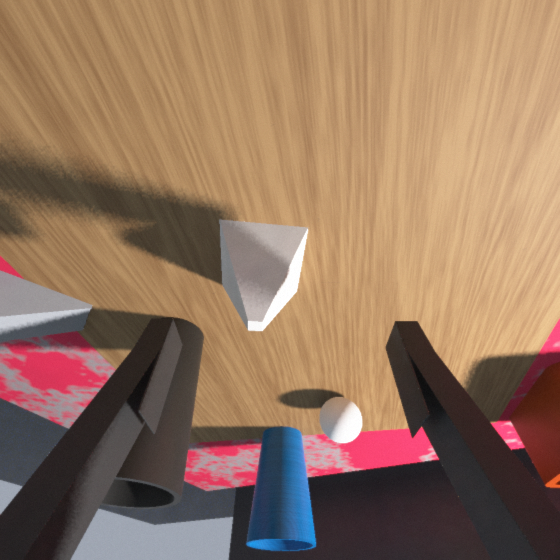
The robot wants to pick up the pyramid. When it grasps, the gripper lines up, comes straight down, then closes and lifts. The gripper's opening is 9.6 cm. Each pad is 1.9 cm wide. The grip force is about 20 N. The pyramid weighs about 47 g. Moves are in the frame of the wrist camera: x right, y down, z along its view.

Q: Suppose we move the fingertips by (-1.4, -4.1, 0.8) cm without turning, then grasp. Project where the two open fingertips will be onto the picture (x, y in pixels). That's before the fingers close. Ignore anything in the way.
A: (155, 243) and (354, 245)

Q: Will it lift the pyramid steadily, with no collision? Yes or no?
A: No
